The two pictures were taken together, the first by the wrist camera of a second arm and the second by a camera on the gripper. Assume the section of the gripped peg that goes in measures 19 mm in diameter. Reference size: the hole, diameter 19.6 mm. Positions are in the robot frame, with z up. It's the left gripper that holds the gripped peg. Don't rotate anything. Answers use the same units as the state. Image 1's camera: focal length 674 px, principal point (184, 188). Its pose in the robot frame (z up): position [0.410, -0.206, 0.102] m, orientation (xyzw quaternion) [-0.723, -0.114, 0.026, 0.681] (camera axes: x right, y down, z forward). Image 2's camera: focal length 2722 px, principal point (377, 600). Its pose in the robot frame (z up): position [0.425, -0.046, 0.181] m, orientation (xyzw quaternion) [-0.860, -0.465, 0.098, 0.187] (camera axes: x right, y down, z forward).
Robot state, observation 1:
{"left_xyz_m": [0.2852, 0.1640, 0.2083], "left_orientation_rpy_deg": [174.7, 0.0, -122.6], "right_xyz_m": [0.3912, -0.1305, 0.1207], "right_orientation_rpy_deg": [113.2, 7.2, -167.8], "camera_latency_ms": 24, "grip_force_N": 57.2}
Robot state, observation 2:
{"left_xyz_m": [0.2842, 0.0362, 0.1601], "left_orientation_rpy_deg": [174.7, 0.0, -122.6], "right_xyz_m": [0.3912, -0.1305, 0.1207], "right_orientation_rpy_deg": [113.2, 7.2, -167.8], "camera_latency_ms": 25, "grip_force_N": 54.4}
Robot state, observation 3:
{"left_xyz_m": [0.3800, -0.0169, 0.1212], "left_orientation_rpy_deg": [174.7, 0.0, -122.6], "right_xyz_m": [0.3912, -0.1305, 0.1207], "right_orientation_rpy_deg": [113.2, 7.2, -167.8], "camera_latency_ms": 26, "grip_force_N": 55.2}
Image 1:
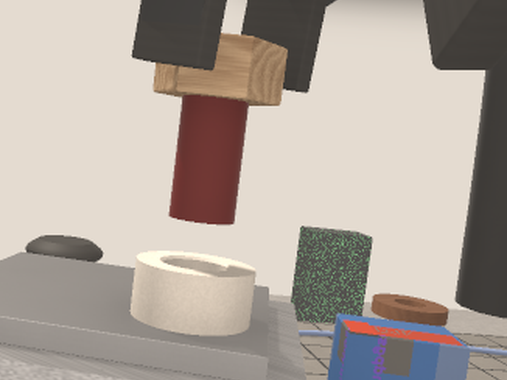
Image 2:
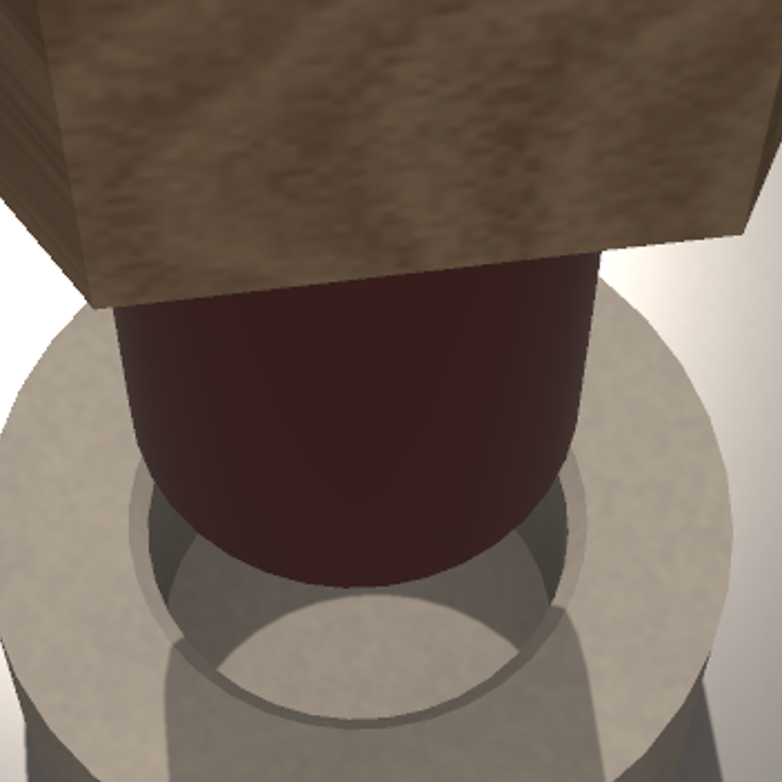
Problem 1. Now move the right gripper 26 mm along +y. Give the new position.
[0.3912, -0.1045, 0.1207]
